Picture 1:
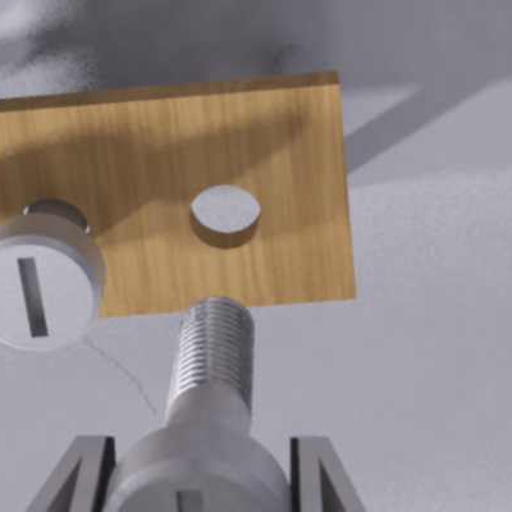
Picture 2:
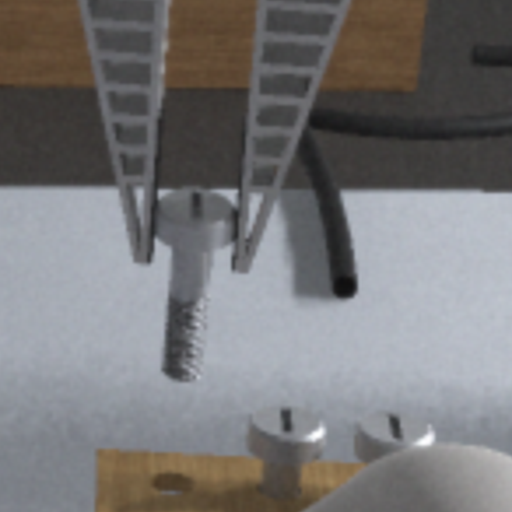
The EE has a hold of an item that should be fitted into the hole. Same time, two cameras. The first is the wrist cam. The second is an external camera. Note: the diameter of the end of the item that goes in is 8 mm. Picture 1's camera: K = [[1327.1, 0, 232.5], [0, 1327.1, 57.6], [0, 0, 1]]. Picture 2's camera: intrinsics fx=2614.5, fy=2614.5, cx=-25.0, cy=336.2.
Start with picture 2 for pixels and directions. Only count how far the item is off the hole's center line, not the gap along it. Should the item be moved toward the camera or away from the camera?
away from the camera
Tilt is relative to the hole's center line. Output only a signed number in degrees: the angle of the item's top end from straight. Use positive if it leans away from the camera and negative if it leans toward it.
-7
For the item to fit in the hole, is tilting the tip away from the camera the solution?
No
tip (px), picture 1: (217, 328)
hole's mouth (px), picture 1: (225, 217)
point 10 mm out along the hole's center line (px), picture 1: (222, 259)
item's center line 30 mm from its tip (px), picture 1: (200, 496)
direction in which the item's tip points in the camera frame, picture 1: [0.04, -0.26, 0.96]
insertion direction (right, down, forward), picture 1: [0.03, -0.37, 0.93]
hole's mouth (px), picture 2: (172, 483)
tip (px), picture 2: (181, 371)
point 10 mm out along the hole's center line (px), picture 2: (176, 438)
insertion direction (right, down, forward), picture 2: [-0.04, 0.90, 0.43]
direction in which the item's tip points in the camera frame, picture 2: [-0.03, 0.85, 0.53]
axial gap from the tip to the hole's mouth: 25.0 mm
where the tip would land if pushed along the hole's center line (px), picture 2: (172, 484)
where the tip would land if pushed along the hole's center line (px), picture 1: (225, 213)
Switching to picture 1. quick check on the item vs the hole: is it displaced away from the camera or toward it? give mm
toward the camera, 0.6 mm
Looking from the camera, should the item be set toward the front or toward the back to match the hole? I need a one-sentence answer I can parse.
It should be set toward the back.
